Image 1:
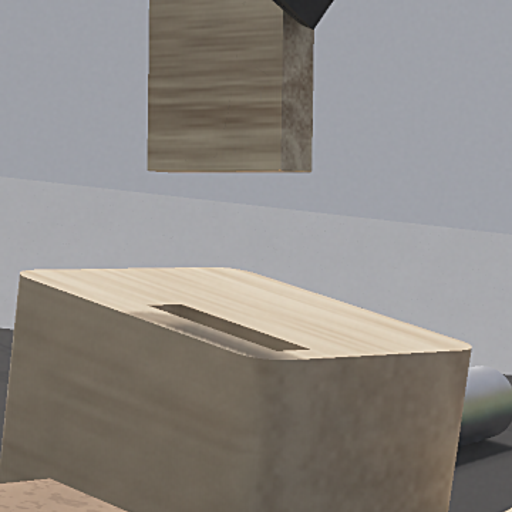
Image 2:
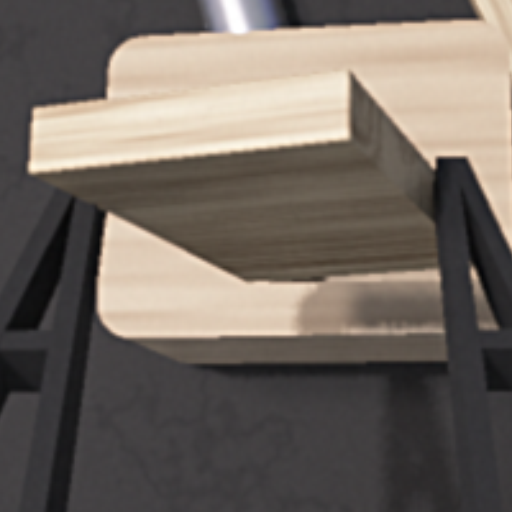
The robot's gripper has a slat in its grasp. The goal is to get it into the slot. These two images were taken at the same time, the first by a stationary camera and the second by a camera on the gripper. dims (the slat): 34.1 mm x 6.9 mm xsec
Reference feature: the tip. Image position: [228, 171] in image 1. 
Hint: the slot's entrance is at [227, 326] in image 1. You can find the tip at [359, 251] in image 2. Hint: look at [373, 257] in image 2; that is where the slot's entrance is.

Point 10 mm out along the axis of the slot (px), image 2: [367, 245]
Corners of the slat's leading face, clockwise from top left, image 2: [248, 236], [476, 218], [478, 267], [247, 283]
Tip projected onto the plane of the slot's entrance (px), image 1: [209, 328]
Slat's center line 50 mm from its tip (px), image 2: [218, 148]
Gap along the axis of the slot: 27 mm

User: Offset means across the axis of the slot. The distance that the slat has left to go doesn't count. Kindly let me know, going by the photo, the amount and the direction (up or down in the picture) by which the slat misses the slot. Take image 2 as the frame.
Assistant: Down, 4 mm
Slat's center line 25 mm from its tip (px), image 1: [230, 24]

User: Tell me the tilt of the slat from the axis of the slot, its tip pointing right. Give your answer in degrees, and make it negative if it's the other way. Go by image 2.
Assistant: 11

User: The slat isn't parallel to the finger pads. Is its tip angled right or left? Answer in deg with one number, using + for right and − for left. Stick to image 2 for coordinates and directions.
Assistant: 20
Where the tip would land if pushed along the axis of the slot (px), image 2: [376, 284]
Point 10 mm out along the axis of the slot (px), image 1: [234, 270]
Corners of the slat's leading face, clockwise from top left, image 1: [147, 171], [280, 170], [311, 172], [178, 173]

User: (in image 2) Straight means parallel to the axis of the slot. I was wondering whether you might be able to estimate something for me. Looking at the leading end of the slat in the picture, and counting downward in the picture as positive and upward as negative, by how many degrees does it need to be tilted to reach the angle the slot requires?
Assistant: -2°

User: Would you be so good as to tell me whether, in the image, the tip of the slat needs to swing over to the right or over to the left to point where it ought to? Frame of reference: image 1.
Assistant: It needs to swing 6° over to the left.

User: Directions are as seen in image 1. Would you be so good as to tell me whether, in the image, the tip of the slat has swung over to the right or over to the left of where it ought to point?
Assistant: It has swung 6° over to the right.
